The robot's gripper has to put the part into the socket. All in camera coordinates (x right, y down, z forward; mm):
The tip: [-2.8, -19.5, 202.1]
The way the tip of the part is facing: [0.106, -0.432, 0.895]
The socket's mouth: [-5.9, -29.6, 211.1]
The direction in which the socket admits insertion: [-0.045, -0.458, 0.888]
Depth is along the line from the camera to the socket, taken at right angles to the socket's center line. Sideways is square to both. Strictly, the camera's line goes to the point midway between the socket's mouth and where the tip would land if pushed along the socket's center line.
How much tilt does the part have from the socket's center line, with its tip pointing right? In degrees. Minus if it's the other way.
9
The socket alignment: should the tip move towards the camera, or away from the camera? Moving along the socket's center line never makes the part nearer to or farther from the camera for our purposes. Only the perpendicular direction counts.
Towards
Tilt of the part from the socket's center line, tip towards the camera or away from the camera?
Away
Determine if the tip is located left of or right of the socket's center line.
Right
